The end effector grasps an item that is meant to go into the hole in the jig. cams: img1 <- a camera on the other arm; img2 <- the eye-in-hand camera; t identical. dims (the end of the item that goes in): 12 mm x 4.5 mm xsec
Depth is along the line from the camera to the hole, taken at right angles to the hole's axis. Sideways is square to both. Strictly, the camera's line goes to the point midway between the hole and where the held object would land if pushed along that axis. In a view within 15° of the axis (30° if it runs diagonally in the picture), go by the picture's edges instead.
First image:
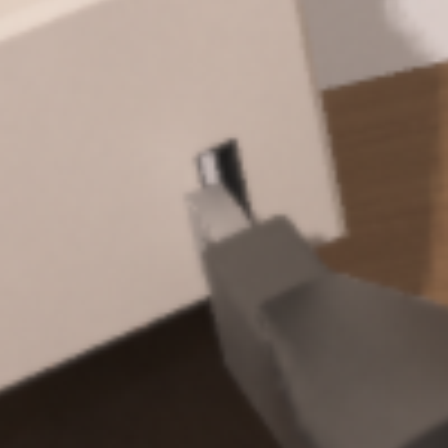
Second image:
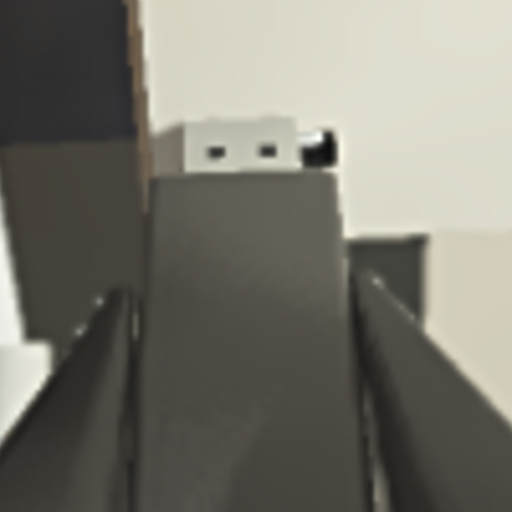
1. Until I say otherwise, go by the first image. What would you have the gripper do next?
Move the item 3.8 mm right and 2.8 mm toward the camera. Then slide it straight in.
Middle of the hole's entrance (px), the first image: (224, 189)
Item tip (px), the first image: (210, 226)
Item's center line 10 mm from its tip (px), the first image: (247, 278)
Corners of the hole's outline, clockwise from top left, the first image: (194, 155), (236, 137), (254, 222), (213, 240)
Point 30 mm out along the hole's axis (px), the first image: (347, 344)
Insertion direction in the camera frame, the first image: [-0.50, -0.52, 0.69]
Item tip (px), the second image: (241, 135)
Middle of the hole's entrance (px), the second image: (278, 151)
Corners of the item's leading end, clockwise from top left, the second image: (184, 120), (297, 115), (298, 150), (186, 155)
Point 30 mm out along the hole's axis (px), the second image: (298, 369)
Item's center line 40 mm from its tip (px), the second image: (249, 437)
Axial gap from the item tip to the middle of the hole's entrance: 0.3 mm
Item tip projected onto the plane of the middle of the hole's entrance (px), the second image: (241, 133)
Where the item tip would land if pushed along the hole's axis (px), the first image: (209, 224)
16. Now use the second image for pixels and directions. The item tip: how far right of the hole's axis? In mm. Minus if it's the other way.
-3.8
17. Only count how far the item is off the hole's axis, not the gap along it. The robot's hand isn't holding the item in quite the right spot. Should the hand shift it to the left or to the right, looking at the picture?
It should shift it to the right.
